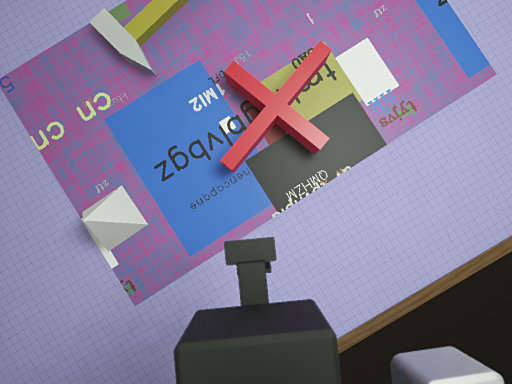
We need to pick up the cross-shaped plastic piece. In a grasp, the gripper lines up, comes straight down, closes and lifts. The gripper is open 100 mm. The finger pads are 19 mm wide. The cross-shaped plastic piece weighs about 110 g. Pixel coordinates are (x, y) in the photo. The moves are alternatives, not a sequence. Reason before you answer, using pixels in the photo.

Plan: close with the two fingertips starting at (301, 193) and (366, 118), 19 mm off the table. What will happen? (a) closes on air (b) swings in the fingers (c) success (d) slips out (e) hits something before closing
Way in: clear.
Between the pads: nothing. They close 5 mm to the side of it.
Answer: a

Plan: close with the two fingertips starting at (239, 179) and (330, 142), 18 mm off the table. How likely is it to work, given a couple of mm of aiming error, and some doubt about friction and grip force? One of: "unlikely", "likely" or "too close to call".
Way in: a finger hits the cross-shaped plastic piece at (233, 168).
Answer: unlikely

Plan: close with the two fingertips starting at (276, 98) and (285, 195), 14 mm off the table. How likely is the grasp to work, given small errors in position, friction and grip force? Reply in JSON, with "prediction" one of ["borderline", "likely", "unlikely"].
Way in: a finger hits the cross-shaped plastic piece at (266, 88).
Answer: {"prediction": "unlikely"}
